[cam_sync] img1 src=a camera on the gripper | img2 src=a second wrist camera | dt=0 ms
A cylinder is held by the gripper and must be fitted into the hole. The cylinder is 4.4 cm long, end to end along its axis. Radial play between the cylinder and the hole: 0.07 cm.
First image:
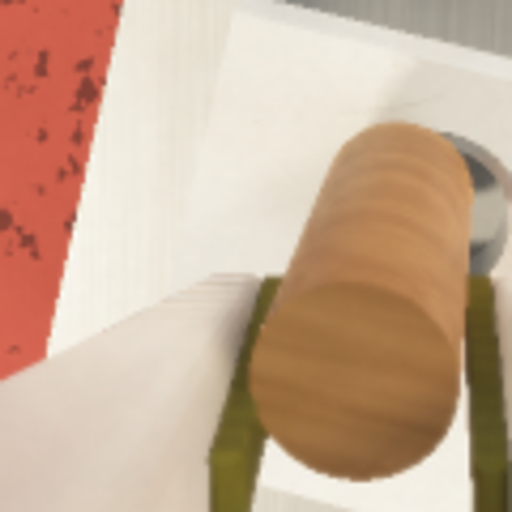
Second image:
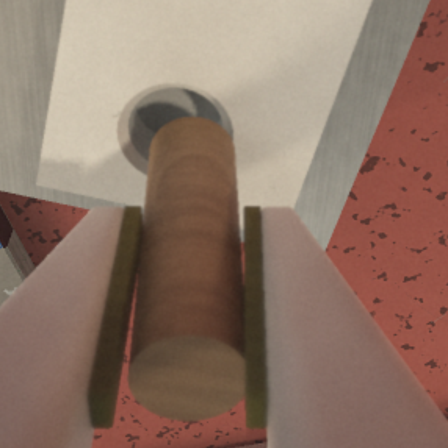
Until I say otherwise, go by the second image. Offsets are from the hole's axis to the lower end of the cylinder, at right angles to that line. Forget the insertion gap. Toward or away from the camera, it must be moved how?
Toward the camera

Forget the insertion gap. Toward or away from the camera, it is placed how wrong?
Too far away from the camera

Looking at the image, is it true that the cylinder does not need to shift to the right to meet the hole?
Yes

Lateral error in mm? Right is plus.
2.7 mm

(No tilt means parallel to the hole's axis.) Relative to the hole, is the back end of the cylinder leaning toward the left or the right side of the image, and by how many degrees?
Toward the right side, 2 degrees

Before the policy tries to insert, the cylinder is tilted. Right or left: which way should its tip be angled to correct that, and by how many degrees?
Right, 2 degrees

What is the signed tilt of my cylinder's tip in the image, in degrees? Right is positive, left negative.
-2°
